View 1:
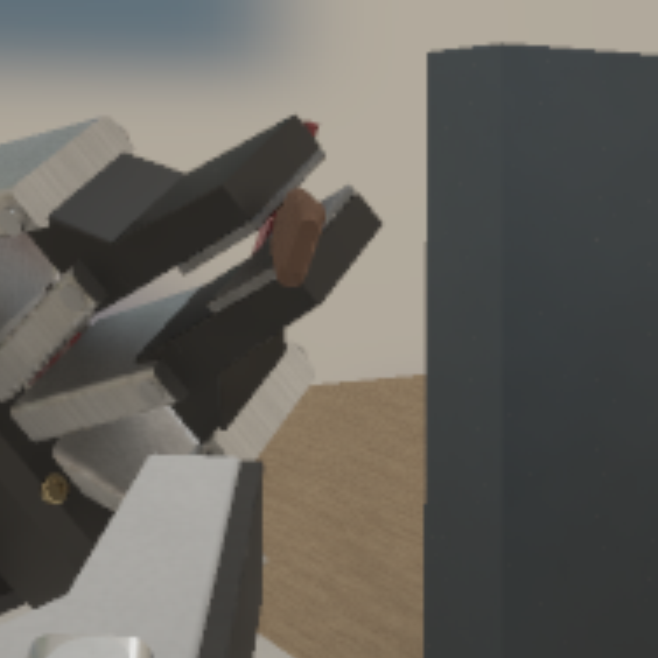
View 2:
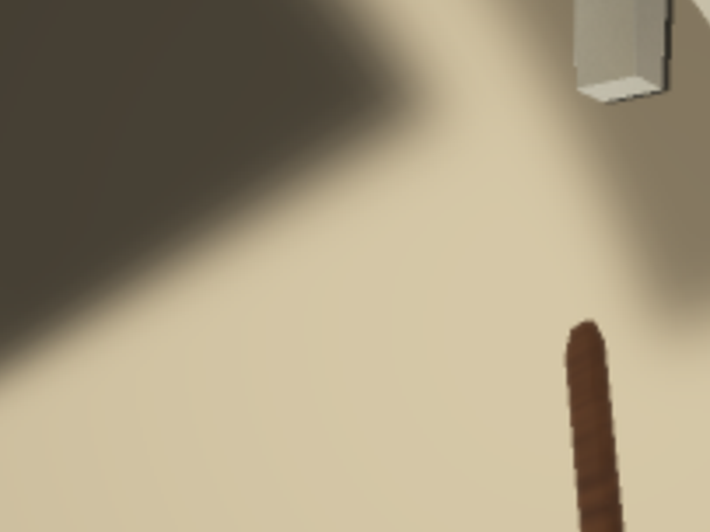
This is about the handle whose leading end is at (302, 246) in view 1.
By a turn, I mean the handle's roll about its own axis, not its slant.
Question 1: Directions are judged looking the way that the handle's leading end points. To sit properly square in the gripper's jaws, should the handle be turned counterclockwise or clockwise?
Counterclockwise
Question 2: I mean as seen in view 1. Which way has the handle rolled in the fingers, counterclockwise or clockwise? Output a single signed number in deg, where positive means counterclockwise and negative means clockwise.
31.6
